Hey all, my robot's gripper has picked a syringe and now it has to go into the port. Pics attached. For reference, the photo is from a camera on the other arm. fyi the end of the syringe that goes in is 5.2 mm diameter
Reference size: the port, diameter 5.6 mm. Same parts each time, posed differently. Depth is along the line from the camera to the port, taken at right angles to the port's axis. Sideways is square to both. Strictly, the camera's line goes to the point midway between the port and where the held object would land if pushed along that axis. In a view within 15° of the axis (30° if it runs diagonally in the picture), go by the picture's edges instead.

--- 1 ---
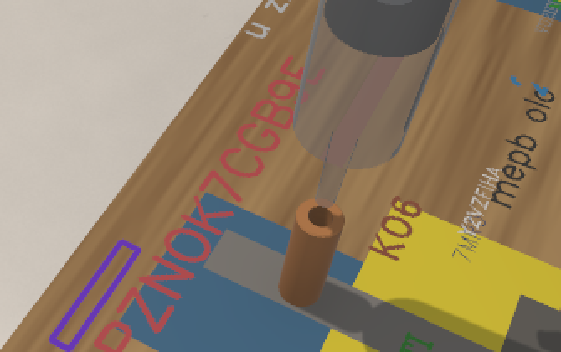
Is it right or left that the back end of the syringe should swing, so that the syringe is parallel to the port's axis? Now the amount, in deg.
0.6° left
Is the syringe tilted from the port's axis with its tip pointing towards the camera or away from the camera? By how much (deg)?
0.2° away
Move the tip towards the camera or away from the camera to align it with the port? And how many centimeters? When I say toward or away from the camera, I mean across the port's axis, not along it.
0.00 cm
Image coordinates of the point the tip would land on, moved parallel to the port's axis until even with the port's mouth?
(320, 216)

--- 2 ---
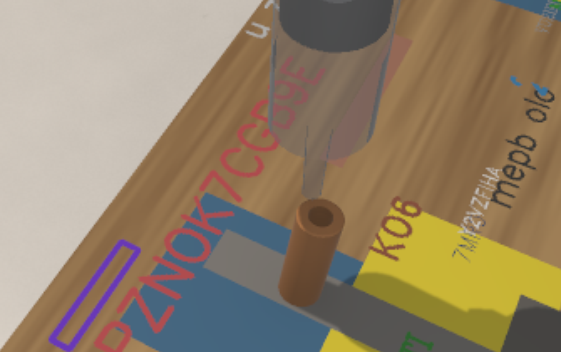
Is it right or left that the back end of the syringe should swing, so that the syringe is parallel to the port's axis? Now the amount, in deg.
4.7° right
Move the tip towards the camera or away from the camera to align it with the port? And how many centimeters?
0.49 cm towards
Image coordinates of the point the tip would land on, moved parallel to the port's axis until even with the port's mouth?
(310, 196)

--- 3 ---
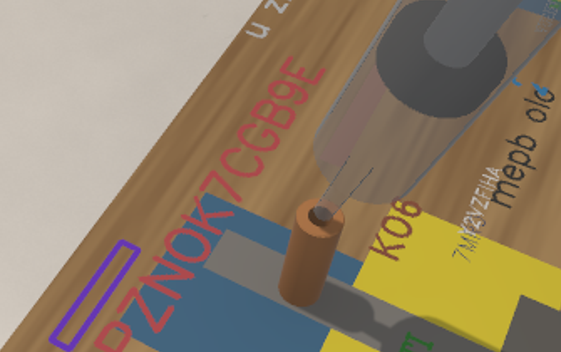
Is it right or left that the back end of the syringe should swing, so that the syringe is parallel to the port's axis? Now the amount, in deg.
11.5° left
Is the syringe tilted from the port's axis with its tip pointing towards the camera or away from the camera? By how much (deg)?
4.9° away
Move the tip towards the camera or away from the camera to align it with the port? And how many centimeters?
0.13 cm away
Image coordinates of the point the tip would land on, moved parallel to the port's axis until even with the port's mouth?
(320, 221)

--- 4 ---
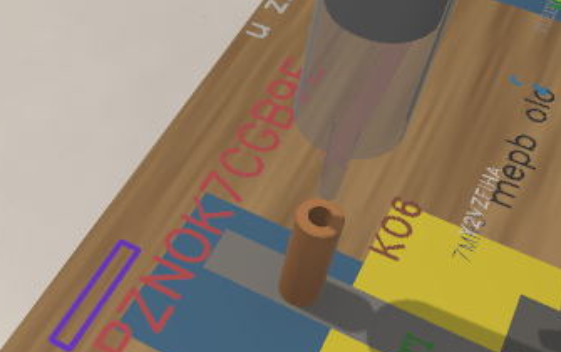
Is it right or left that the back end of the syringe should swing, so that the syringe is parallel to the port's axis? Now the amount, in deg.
0.0°
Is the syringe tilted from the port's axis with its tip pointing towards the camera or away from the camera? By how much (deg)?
0.0°
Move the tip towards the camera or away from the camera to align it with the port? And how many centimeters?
0.01 cm towards
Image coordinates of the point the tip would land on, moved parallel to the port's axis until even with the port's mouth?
(320, 216)

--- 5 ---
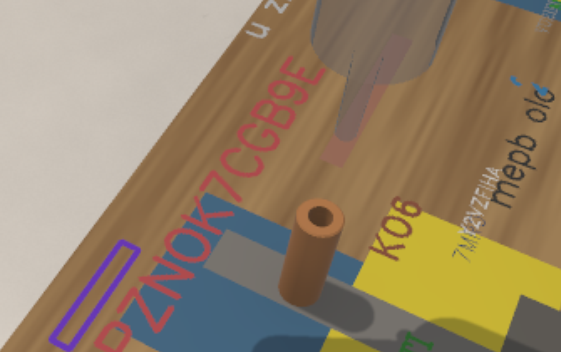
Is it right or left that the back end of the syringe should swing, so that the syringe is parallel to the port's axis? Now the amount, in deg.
0.0°
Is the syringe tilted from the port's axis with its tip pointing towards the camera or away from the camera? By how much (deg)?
0.1° away
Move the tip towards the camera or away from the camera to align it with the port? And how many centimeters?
0.00 cm
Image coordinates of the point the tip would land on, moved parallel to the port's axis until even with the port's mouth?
(320, 216)

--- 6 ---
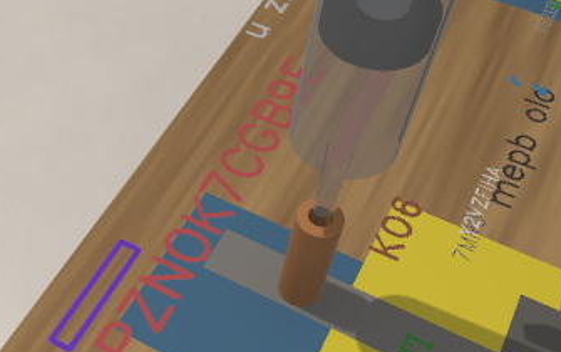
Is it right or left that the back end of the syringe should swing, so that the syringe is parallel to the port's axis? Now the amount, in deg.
0.0°
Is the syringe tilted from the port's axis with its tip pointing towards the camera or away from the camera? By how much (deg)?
0.0°
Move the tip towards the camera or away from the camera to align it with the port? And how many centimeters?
0.00 cm
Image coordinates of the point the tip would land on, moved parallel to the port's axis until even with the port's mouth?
(320, 216)
